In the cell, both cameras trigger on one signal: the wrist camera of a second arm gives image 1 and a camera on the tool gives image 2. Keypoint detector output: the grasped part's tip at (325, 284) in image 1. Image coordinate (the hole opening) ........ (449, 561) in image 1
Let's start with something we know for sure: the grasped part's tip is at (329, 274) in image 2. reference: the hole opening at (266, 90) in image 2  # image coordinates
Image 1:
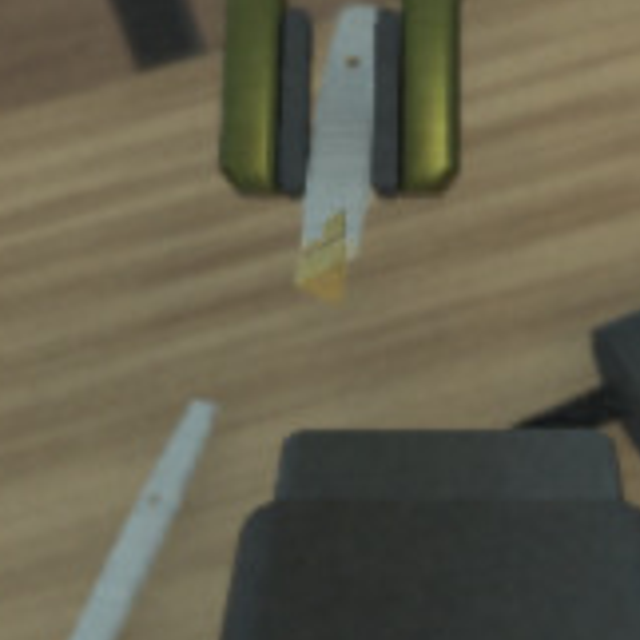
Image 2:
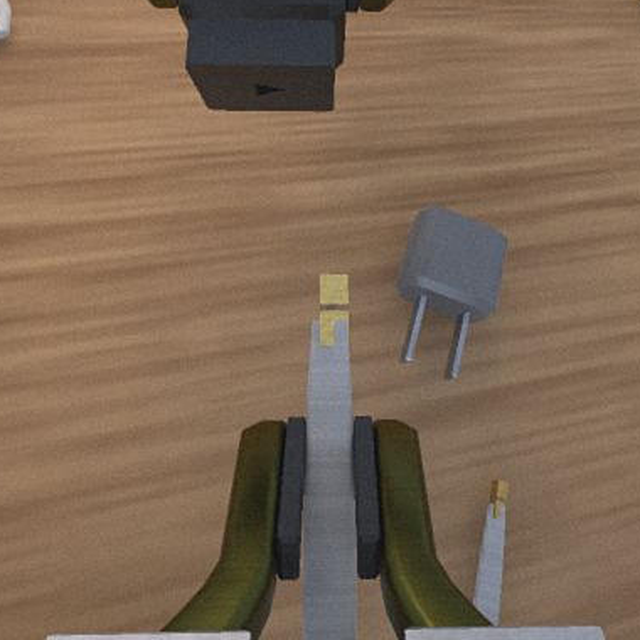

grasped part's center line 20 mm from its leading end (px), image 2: (329, 442)
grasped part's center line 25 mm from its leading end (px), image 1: (343, 147)
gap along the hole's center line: 26.8 mm
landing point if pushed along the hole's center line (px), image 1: (291, 512)
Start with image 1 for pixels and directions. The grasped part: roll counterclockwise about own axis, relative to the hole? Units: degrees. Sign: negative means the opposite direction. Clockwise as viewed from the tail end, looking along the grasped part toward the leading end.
0
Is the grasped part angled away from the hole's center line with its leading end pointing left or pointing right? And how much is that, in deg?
0°
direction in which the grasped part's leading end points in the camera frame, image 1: [0.01, 0.34, -0.94]
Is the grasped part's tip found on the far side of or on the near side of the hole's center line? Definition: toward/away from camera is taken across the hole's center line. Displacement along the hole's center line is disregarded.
near side
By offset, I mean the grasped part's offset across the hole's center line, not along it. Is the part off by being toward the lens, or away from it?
Toward the lens, 2.9 mm.
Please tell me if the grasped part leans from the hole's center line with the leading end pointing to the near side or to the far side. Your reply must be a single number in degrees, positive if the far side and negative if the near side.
-1
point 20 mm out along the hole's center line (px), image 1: (449, 375)
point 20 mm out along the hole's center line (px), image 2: (260, 226)
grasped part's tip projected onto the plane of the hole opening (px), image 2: (331, 82)
